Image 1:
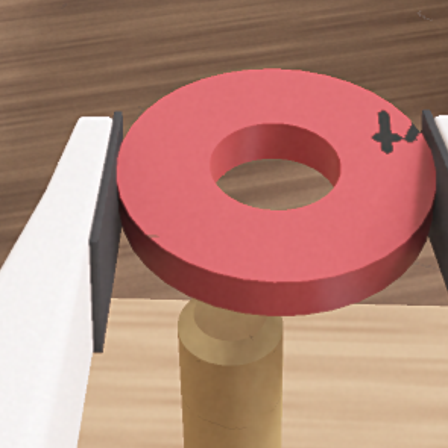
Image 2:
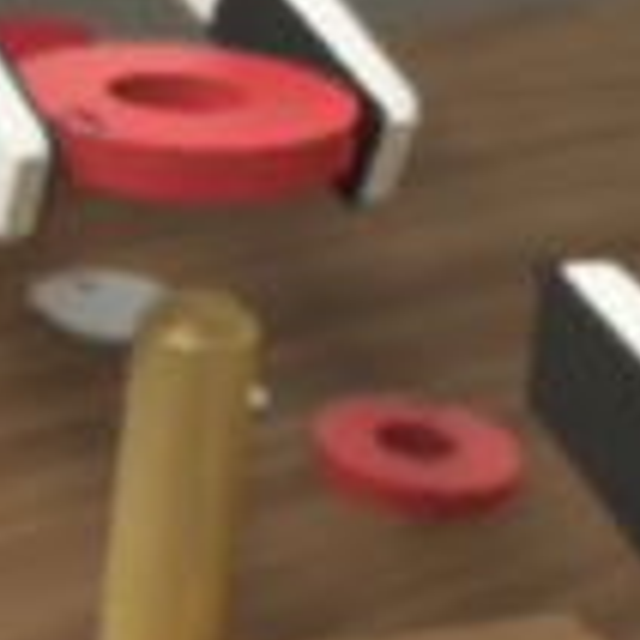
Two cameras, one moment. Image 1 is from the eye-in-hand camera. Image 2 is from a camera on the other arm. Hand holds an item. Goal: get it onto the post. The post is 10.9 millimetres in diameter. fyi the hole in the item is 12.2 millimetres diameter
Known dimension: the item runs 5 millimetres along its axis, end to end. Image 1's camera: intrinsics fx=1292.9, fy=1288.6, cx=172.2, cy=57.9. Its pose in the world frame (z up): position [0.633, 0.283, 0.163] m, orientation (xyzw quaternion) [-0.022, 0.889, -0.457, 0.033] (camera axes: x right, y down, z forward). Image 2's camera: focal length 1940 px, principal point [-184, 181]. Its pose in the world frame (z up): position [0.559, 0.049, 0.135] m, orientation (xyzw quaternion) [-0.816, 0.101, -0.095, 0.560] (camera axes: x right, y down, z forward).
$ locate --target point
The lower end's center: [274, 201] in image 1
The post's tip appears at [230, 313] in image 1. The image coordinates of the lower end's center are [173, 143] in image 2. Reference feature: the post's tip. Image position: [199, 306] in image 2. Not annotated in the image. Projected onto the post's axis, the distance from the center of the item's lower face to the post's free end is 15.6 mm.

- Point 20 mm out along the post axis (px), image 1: [227, 164]
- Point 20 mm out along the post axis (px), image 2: [226, 92]
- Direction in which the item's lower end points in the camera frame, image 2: [-0.02, 0.94, 0.34]
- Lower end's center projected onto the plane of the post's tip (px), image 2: [154, 309]
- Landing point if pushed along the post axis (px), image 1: [273, 315]

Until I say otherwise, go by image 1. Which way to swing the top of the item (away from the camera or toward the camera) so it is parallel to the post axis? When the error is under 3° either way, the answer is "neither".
neither

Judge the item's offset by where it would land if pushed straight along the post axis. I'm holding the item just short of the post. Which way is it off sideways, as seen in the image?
Right.

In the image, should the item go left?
Yes

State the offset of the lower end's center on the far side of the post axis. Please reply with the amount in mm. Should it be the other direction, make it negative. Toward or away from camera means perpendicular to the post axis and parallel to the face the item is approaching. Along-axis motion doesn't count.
-0.3

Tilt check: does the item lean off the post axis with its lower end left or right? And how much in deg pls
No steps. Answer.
1° left

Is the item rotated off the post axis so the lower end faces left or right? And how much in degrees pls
1° left
